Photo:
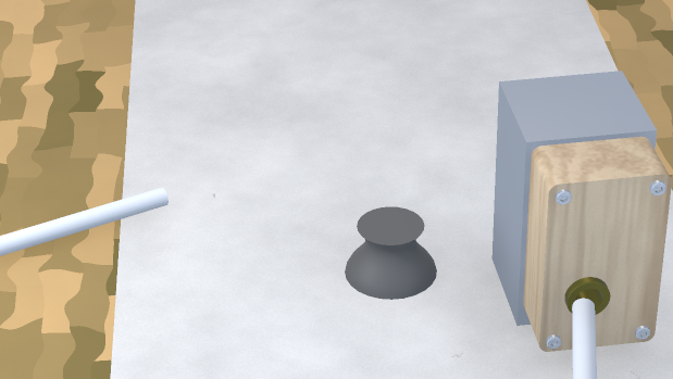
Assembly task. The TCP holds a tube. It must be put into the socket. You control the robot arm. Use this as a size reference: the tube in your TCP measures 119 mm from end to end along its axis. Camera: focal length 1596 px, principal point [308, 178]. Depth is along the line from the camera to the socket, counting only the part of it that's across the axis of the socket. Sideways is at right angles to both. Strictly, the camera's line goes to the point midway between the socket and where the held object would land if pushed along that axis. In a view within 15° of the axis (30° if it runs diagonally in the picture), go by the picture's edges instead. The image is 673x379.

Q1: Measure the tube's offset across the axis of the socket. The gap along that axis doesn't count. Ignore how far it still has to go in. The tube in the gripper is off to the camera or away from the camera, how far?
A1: To the camera, 1.3 mm.

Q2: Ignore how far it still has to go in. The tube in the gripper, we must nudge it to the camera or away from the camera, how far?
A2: Away from the camera, 1.3 mm.

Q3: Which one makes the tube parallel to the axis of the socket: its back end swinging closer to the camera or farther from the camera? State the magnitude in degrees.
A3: Farther, 7°

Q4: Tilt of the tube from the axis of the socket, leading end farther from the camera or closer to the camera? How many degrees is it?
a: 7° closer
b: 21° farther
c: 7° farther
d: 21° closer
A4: c

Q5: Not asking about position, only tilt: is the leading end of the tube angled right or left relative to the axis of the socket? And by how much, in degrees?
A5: Right, 13°

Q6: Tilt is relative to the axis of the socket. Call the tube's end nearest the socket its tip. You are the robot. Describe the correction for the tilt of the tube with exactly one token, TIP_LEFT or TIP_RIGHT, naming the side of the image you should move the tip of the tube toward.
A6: TIP_LEFT
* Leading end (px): [583, 307]
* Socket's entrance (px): [588, 300]
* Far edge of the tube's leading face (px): [586, 316]
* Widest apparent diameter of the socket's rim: 29 px
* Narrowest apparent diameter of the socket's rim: 22 px
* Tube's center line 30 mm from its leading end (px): [584, 355]
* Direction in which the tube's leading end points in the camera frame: [0.13, -0.52, 0.84]
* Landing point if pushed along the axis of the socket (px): [580, 300]
